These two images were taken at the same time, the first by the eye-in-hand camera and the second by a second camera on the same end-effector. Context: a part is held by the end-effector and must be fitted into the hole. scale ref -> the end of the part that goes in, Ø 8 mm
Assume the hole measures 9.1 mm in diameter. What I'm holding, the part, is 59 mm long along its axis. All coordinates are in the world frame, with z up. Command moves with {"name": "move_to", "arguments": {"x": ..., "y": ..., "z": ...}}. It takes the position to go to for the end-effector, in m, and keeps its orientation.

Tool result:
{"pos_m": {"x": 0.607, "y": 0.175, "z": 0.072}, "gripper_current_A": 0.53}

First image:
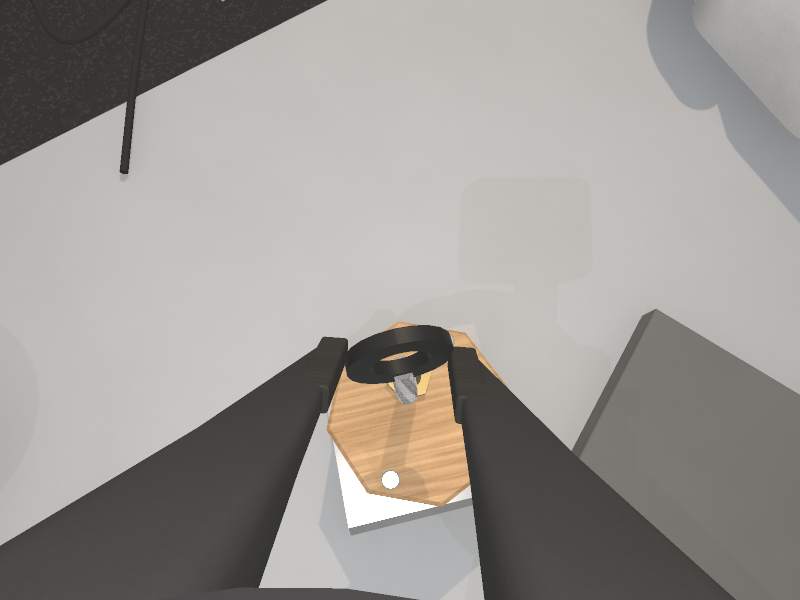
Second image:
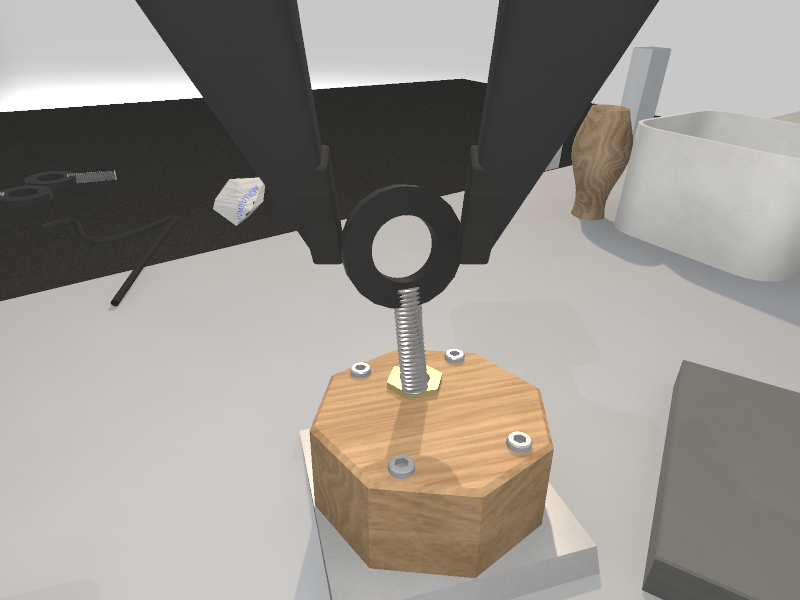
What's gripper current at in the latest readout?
0.53 A

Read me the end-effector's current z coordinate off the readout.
0.072 m
